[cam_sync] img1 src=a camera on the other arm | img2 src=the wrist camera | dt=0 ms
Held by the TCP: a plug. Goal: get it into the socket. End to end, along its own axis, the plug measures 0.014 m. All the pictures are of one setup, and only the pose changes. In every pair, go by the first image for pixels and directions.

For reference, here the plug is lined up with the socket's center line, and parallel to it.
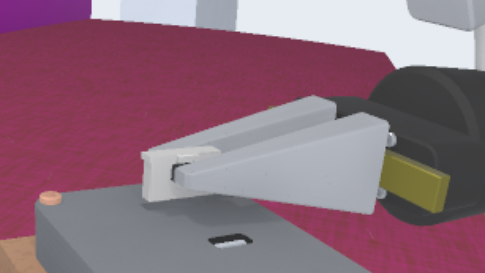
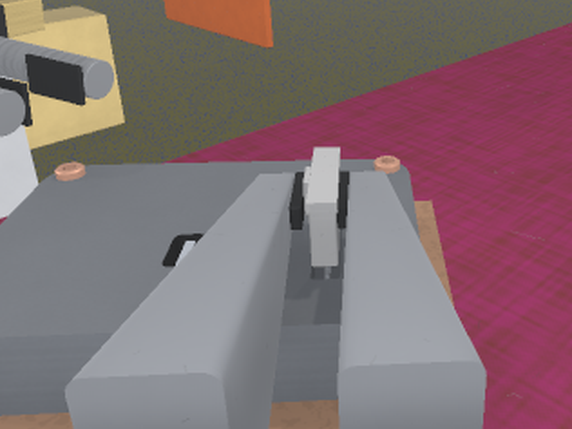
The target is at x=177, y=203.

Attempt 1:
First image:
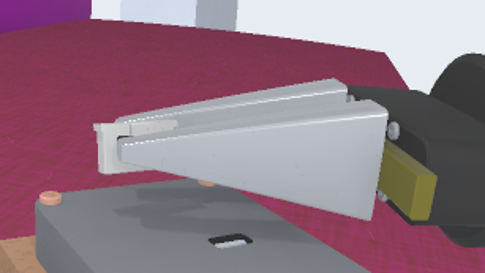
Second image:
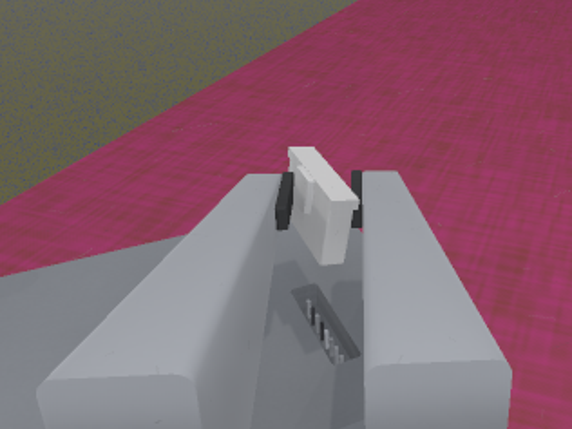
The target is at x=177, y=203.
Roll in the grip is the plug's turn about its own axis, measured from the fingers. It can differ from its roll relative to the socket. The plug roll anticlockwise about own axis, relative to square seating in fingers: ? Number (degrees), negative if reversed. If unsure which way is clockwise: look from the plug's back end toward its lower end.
24

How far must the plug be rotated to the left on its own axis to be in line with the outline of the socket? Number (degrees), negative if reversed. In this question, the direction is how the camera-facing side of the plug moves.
0

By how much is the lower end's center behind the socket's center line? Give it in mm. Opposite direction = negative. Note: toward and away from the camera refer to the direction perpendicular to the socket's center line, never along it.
-4

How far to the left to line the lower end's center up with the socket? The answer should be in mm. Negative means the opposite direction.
-13

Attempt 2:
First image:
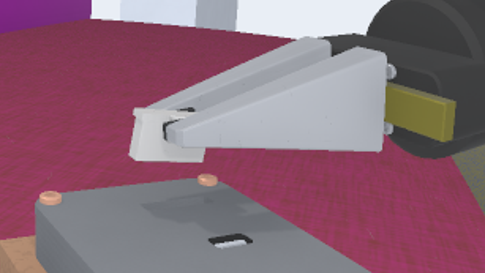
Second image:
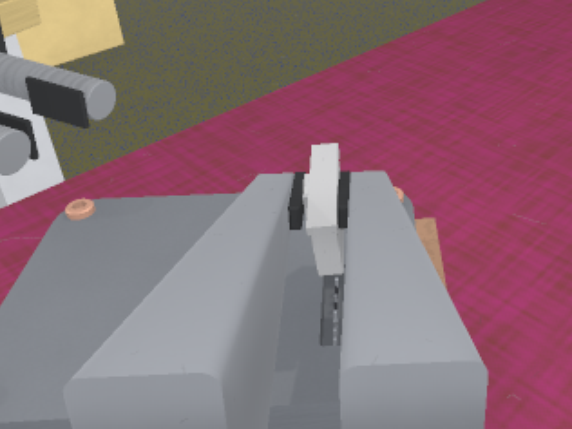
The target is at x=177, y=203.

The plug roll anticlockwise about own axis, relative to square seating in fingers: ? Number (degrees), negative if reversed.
0

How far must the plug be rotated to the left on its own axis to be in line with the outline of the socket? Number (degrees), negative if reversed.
0

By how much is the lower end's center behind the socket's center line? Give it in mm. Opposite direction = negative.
-3

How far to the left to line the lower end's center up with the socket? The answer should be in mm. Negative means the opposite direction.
-5

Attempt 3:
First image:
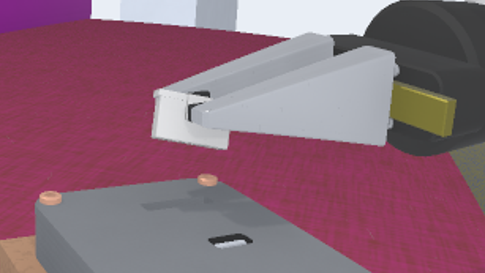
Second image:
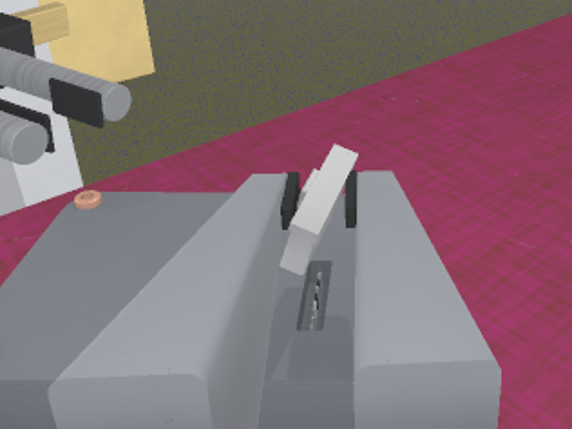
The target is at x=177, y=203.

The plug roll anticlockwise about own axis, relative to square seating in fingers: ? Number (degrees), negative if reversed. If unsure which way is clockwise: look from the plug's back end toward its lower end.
-18

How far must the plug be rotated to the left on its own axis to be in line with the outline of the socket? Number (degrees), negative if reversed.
-13

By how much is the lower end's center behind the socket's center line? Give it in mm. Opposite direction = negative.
1

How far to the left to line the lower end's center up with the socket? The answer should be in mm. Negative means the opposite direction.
2

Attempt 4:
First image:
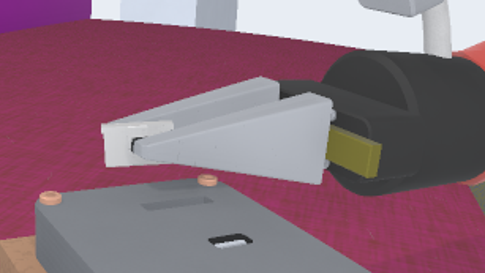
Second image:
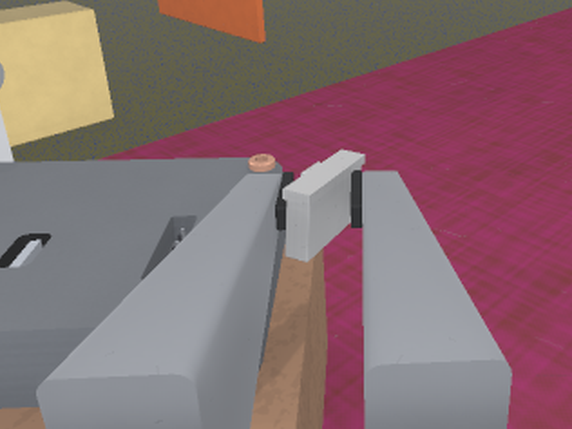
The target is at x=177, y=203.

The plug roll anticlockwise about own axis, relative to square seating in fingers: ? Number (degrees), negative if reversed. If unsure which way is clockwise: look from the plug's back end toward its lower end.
-24

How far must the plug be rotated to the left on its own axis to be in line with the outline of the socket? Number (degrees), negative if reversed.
-24

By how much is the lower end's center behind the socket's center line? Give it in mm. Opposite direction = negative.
28

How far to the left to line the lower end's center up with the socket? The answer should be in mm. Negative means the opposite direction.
-14

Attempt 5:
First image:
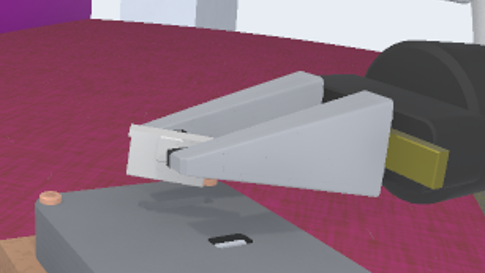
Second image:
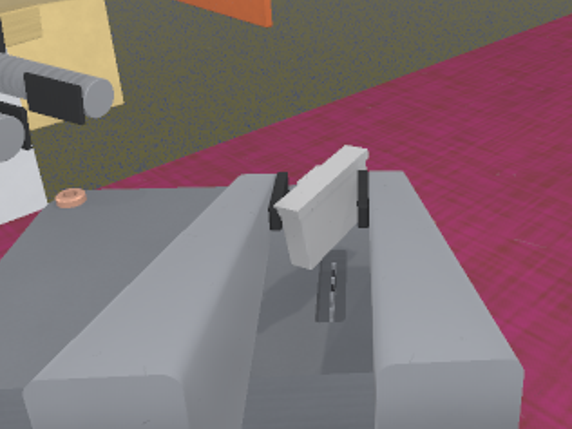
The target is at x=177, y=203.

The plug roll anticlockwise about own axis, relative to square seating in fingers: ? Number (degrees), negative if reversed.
-32

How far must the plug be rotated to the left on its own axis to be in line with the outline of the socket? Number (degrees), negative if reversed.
-32

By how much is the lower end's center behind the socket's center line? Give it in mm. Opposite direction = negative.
-2

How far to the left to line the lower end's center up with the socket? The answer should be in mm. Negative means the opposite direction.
-5
